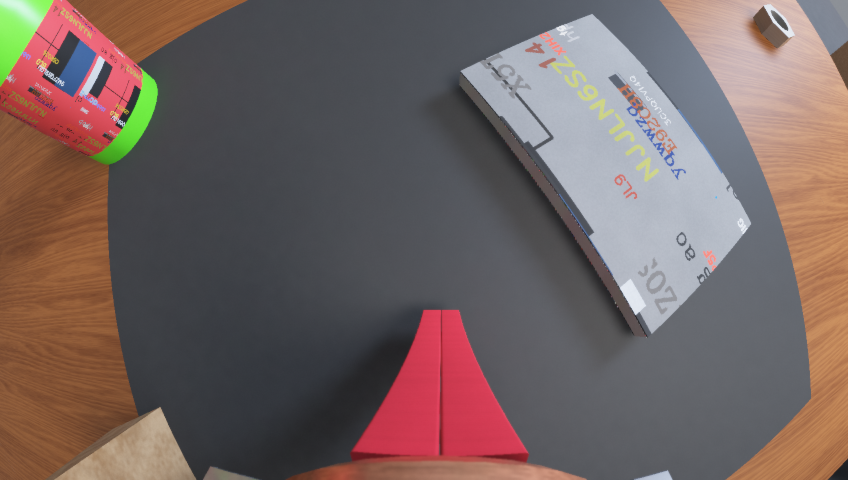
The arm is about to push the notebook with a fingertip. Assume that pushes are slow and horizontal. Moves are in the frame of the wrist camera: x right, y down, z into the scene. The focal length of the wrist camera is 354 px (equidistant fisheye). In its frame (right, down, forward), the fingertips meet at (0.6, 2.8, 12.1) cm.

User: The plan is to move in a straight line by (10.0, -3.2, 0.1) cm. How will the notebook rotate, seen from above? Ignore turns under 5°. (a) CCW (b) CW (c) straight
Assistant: a

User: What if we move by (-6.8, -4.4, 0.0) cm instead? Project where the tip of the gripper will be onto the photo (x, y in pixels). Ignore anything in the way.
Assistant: (257, 197)
